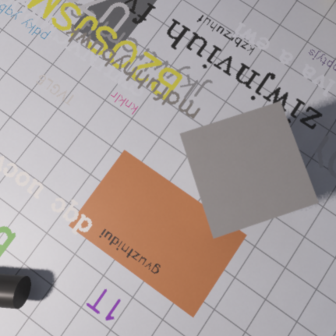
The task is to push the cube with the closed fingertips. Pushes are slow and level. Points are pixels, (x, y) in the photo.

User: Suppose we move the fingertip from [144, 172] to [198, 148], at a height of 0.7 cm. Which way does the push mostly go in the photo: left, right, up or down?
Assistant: right

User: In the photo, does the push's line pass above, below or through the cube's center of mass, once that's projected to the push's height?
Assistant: Above it

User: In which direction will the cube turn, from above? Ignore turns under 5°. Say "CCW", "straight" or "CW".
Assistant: CW
